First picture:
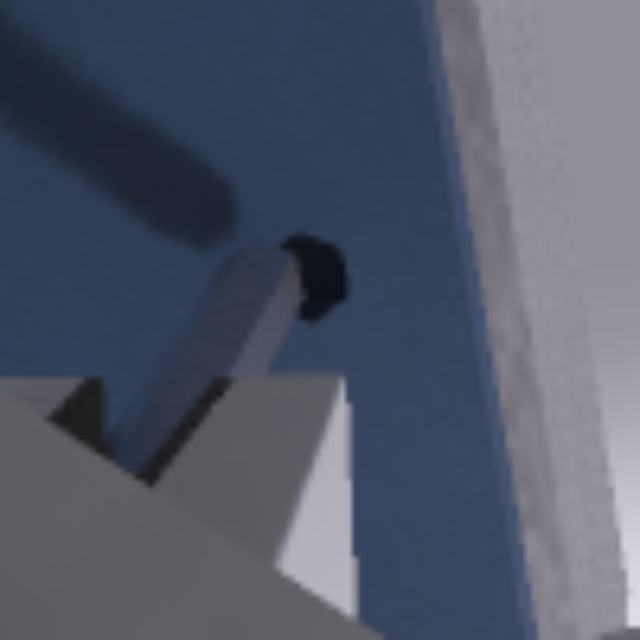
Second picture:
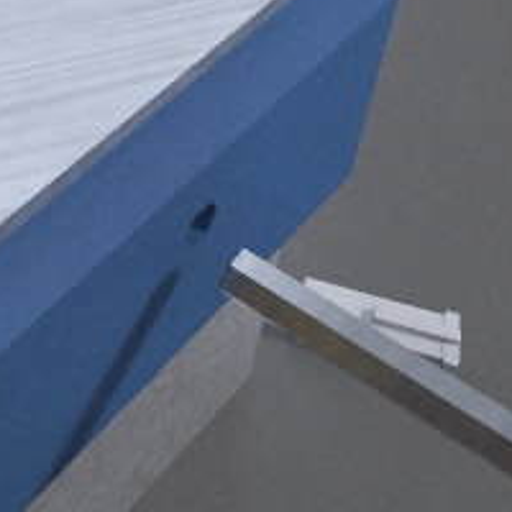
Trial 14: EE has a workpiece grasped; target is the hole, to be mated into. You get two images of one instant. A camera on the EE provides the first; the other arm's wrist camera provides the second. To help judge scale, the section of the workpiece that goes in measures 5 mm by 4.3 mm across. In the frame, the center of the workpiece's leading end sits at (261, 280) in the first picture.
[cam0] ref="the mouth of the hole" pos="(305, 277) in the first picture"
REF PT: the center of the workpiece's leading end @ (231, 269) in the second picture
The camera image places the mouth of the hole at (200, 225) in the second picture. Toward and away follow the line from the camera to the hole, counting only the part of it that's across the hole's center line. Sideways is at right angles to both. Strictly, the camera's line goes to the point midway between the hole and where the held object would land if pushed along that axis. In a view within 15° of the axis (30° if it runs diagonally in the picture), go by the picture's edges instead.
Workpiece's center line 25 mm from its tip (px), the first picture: (187, 409)
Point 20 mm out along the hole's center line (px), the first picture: (250, 349)
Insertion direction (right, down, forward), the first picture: [0.02, -0.22, 0.98]
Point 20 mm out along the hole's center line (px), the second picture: (393, 358)
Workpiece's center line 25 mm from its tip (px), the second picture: (498, 436)
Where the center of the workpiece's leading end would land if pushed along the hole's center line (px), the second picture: (192, 242)
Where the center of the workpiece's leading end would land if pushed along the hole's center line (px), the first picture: (273, 266)
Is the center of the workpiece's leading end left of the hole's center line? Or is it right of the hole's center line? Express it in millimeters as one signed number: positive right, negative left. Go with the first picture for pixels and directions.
-1.8
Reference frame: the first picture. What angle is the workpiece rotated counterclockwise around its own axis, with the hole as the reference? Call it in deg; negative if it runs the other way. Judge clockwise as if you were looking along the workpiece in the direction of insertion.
0.5
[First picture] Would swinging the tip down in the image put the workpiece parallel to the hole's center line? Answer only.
Yes
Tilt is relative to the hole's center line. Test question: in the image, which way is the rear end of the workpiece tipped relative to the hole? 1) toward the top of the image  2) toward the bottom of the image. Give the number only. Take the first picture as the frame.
2
